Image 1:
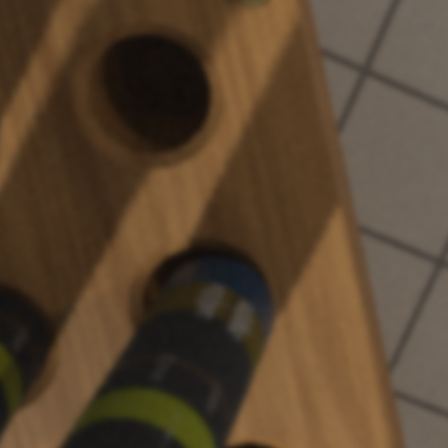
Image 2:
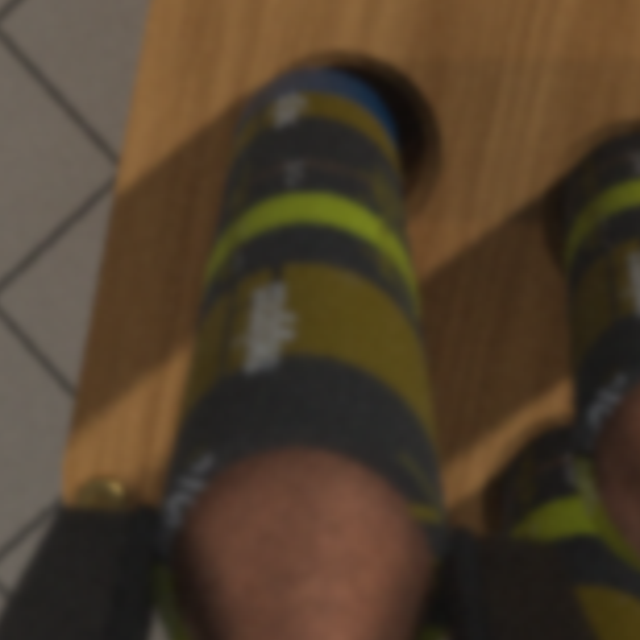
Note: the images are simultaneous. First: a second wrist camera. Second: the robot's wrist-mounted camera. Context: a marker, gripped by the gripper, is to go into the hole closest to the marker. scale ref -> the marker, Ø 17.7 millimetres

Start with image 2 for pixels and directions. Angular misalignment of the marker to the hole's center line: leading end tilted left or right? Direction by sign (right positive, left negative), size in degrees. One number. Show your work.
Leading end at [314, 144]
50 mm back along its center line: [310, 281]
If it were straight, that would be at [253, 279]
The difference has a component of 57.2 px right
At about 11.58 px/mm, that's 57.2 / 11.58 = 4.9 mm
Its back end leans asin(4.9 / 50) = 6° that way, so its leading end points left
Answer: -6
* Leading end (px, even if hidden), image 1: [218, 309]
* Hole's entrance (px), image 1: [201, 306]
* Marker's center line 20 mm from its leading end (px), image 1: [194, 355]
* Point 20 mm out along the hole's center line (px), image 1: [188, 346]
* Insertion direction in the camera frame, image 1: [-0.10, -0.27, 0.96]
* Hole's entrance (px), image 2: [342, 148]
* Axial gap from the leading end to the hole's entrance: 2.6 mm
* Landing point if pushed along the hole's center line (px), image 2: [317, 139]
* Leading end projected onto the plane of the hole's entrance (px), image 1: [220, 305]
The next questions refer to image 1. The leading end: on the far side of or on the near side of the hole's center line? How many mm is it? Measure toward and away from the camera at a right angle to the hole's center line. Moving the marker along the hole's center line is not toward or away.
1.0 mm to the near side
